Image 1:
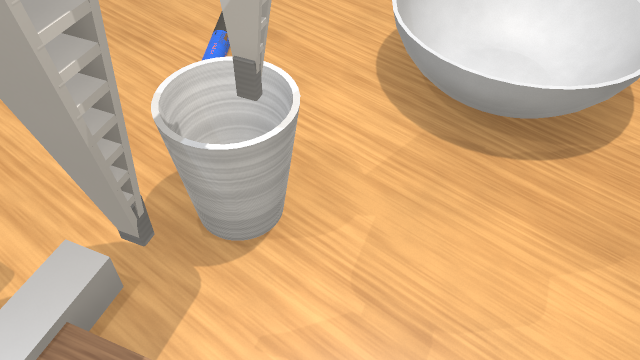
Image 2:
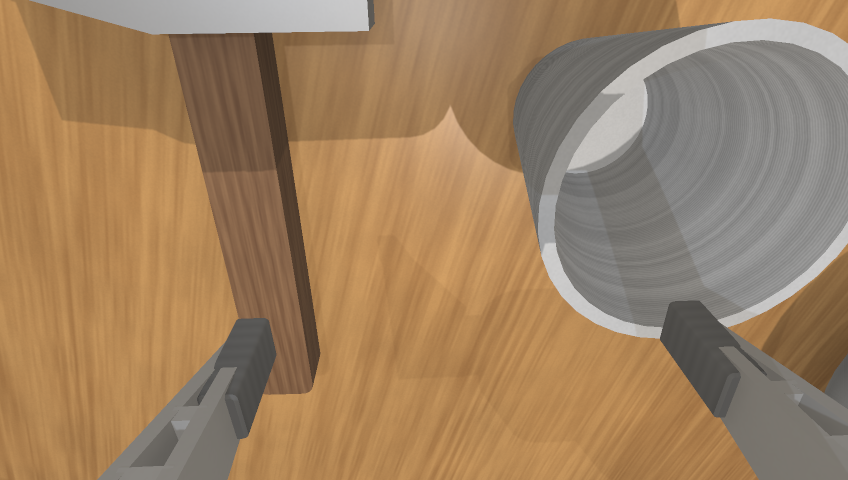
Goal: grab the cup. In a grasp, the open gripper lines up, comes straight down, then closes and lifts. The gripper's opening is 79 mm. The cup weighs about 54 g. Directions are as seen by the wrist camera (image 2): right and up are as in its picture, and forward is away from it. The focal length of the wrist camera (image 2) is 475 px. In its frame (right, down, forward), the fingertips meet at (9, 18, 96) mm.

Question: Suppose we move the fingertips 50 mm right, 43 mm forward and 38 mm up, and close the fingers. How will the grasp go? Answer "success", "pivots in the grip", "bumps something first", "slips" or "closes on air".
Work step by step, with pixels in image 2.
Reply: Open fingertips: (490, 176) and (758, 166)
Their height above the table: 42 mm
Way in: clear.
The fingers overlap it by 40 mm from their tips.
Width at the pads: 67 mm
Once gripped, the pads press on it head-on.
Weight: about 54 g
Center of mass: (625, 144), 7 mm horizontally from the middle of where it's gripped
The pads can hold that.
Answer: success
